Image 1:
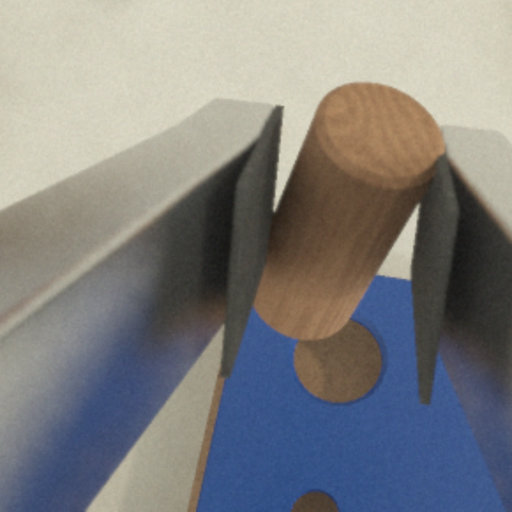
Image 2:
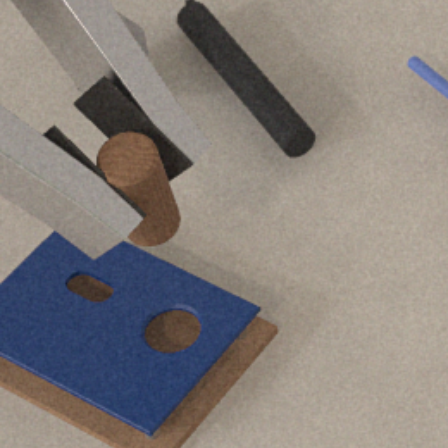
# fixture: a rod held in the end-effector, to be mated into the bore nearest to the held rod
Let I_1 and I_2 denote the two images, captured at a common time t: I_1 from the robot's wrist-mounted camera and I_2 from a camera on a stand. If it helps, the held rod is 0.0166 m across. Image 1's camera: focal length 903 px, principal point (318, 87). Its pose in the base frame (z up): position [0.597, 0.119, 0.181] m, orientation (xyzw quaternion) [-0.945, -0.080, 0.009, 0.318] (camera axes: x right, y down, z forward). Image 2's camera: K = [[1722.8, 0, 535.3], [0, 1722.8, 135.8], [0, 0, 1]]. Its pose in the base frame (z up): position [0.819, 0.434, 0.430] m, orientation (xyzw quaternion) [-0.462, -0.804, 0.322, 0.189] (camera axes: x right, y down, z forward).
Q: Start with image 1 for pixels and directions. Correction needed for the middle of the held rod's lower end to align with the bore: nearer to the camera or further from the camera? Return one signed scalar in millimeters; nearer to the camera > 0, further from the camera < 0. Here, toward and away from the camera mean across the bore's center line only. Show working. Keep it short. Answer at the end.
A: Image 1: lower end at (300, 292), bore at (338, 356)
Image 2: lower end at (152, 222), bore at (172, 328)
Let g be the gap along the axis, d the offset away from image 1's camera, and s the offset to the right in image 1
s ≈ -7.3 mm
In image 1 it looks 8.3 mm out along the axis: 0.35 g + 0.93 d + 0.05 s = 8.3
In image 2 it looks 31.1 mm out along the axis: 0.63 g - 0.55 d - 0.55 s = 31.1
Solving: g = 38.5 mm, d = -5.2 mm
So: -5.2
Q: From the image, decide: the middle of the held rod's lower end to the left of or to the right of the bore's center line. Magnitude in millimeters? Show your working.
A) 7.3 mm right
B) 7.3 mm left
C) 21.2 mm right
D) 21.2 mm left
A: Lower end at (300, 292), bore at (338, 356)
Gap along the axis ≈ 38.5 mm
Pushed straight in, it lands at (296, 379)
Its miss has a component of 39.2 px to the left
Scale that way ≈ 5.35 px/mm
Offset = 39.2 / 5.35 = 7.3 mm
So: B
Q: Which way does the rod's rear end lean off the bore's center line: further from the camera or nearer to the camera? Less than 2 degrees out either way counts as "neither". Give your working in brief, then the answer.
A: Lower end at (300, 292)
30 mm back along its center line: (359, 175)
If it were straight, that would be at (304, 191)
The difference has a component of 25.3 px further from the camera
At about 6.81 px/mm, that's 25.3 / 6.81 = 3.7 mm
Its rear end leans asin(3.7 / 30) = 7° that way, so its lower end points nearer to the camera
So: further
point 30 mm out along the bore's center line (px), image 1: (347, 288)
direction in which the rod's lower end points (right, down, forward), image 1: [-0.27, 0.66, 0.70]
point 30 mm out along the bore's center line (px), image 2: (157, 264)
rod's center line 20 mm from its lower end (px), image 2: (139, 190)
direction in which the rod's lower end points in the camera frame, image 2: [-0.02, 0.49, 0.87]
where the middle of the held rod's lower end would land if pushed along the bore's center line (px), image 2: (171, 305)
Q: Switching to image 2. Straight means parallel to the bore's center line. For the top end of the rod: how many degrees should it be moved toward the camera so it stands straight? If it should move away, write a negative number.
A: -14°
